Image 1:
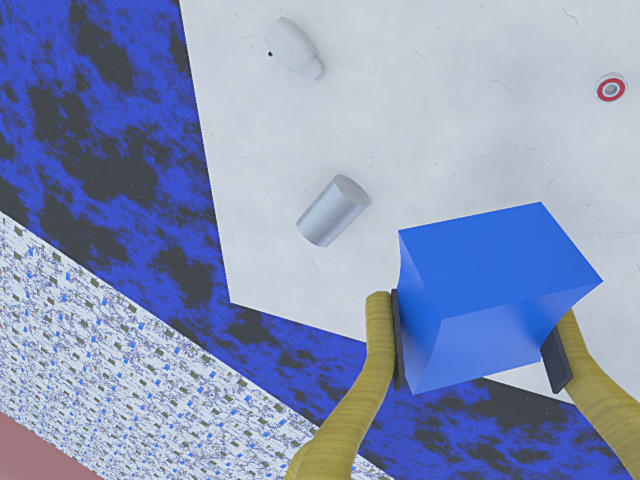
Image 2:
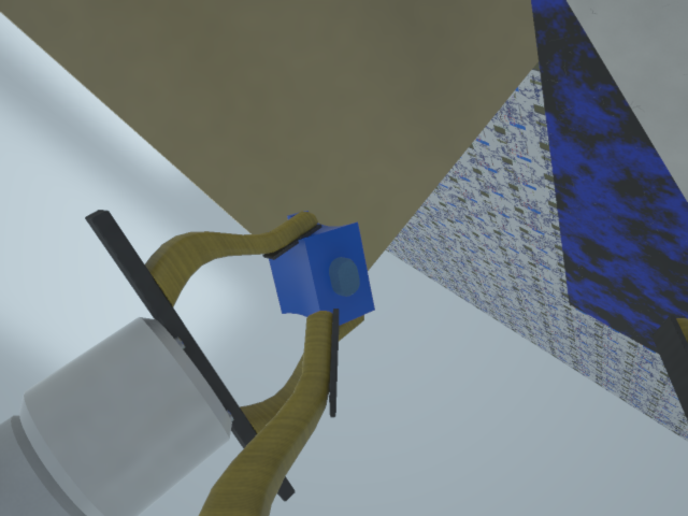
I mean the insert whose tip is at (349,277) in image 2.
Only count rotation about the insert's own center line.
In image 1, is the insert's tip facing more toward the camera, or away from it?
away
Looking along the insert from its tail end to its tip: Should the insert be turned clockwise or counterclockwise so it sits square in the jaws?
clockwise
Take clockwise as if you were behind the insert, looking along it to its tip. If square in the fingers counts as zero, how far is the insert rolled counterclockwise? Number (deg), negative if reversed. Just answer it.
16
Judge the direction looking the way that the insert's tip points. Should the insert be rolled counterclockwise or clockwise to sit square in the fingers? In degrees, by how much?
16° clockwise
